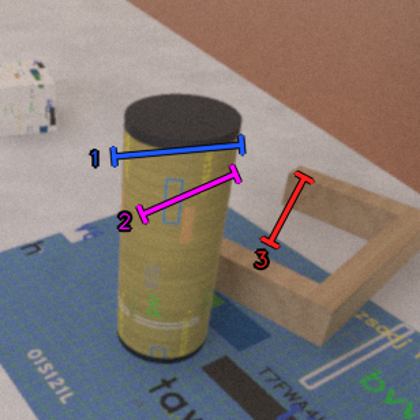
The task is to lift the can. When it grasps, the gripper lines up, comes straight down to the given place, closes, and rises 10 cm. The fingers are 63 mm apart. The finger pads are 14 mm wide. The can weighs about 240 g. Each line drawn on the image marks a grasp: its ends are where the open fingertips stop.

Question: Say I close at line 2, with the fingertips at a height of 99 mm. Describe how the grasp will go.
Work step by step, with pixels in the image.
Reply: Open fingertips: (142, 214) and (235, 173)
Way in: clear.
The fingers overlap it by 35 mm from their tips.
Width at the pads: 51 mm
Once gripped, the pads press on it about 5° from head-on.
Weight: about 240 g
Center of mass: (170, 239), 10 mm horizontally from the middle of where it's gripped
The pads can hold that.
Answer: It's held firmly, and lifts cleanly.
